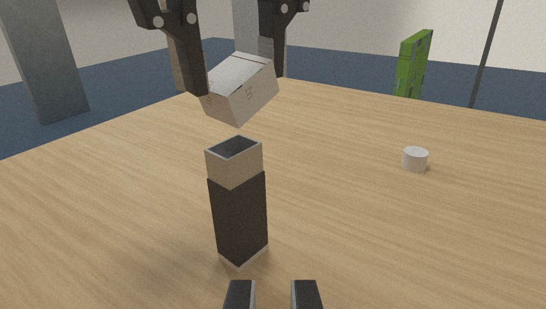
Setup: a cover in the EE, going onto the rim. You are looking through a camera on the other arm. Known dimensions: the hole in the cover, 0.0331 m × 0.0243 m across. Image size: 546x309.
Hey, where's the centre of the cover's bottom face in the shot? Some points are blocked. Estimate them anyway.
(243,103)

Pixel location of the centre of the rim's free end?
(233,146)

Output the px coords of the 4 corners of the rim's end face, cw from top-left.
(203,149), (239,133), (262,142), (226,160)

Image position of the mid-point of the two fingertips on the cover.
(236,83)

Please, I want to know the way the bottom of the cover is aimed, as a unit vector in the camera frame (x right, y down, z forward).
[0.20, 0.68, 0.70]

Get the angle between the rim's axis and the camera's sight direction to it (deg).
63

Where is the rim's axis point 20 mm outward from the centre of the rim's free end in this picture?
(230,118)

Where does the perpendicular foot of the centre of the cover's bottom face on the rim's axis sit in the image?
(228,99)

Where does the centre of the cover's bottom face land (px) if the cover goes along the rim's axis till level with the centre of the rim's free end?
(246,151)

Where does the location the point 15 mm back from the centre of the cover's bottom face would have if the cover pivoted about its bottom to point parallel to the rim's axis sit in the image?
(241,78)

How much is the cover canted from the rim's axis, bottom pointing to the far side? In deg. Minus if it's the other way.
15

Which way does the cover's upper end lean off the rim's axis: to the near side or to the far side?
Near side

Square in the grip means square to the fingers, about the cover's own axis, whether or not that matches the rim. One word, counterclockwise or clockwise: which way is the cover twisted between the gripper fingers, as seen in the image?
counterclockwise

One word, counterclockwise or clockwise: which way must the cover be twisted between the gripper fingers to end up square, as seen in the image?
clockwise

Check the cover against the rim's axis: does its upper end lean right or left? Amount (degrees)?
12° left

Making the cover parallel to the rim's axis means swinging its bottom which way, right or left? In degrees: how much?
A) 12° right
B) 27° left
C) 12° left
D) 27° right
C

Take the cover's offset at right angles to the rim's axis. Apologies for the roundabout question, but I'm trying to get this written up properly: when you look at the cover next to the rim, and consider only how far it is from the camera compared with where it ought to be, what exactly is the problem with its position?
It's too close to the camera

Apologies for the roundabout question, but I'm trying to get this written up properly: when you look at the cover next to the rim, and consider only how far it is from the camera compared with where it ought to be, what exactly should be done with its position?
Move it farther from the camera

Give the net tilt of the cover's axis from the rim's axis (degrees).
19
